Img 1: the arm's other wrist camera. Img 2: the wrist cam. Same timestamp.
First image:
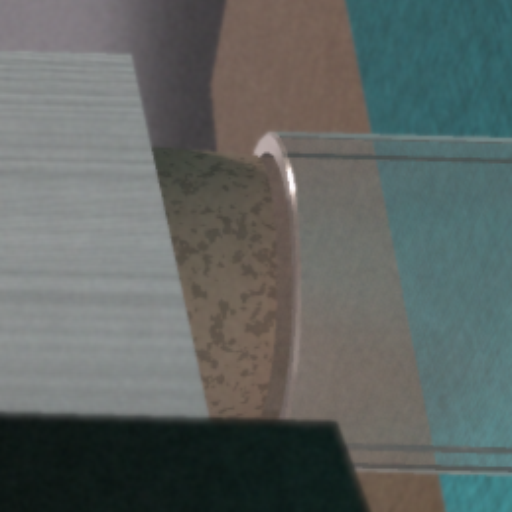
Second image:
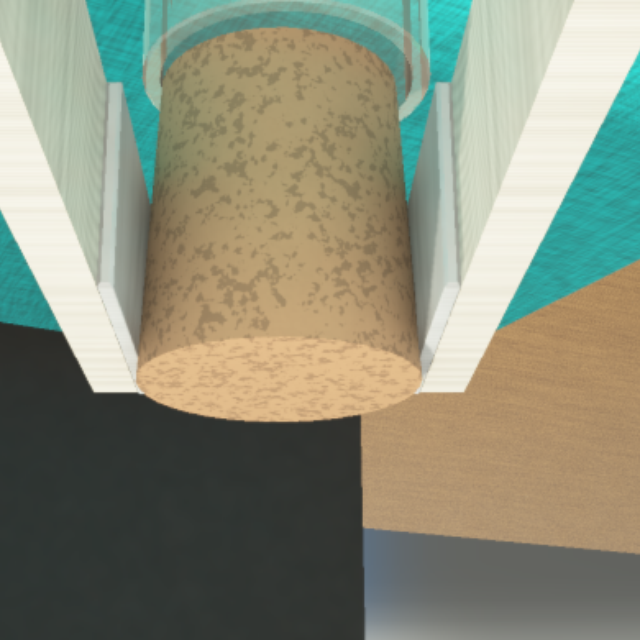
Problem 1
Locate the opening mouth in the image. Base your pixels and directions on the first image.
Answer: [261, 298]
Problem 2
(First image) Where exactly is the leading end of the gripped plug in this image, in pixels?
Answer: [250, 290]
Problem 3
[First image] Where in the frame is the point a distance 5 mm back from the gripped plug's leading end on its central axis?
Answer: [205, 289]
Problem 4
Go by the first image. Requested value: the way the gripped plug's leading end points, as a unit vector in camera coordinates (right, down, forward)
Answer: [1.00, 0.03, 0.00]
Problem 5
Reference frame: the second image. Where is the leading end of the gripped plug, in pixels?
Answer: [278, 95]
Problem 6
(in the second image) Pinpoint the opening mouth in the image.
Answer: [286, 85]
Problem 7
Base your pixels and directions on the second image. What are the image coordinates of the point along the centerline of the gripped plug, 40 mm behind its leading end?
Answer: [278, 384]
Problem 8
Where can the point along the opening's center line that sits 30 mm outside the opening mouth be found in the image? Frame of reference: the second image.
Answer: [286, 297]
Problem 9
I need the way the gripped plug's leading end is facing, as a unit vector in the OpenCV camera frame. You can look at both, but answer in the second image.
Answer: [0.00, -0.96, 0.29]
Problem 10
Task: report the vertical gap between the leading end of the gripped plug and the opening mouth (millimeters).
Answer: 1.4 mm
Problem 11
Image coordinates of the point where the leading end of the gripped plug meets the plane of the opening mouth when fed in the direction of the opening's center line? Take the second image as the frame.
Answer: [278, 85]
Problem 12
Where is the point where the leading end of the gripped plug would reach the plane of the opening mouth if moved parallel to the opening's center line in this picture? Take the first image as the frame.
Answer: [262, 291]
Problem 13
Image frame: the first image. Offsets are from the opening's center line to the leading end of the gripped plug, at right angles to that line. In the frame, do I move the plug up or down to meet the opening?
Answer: down
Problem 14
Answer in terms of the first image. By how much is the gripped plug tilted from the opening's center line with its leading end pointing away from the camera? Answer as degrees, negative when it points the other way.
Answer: 0
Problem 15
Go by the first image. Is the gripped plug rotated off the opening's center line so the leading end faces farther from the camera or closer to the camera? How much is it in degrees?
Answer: 0°
